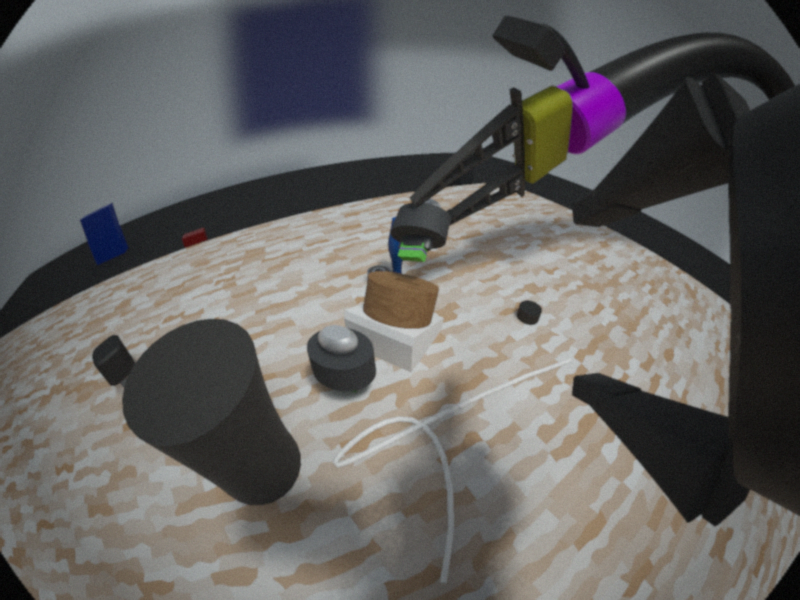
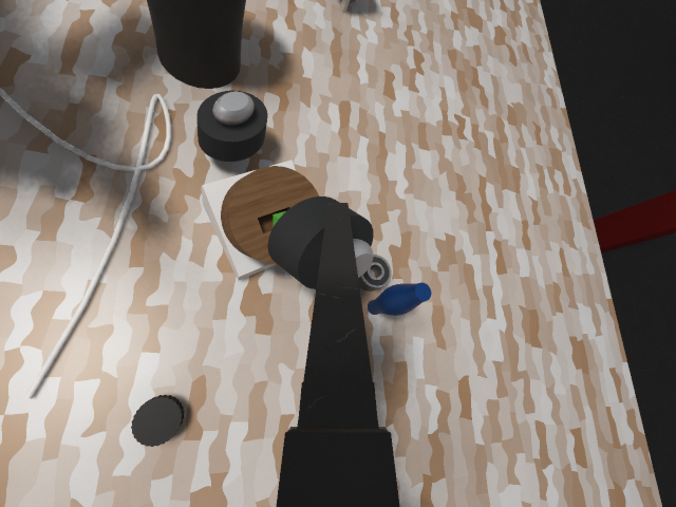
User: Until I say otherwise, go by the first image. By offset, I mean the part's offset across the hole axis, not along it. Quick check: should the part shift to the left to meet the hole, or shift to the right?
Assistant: It should shift to the right.

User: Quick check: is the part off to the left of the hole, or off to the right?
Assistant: It's off to the left.

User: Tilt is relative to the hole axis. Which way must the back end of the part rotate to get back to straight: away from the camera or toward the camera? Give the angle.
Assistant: Toward the camera, 30°

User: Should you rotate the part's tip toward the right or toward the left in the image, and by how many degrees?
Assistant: Toward the right, 4°

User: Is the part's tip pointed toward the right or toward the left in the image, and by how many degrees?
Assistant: Toward the left, 4°

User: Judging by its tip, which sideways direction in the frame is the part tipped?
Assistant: Left
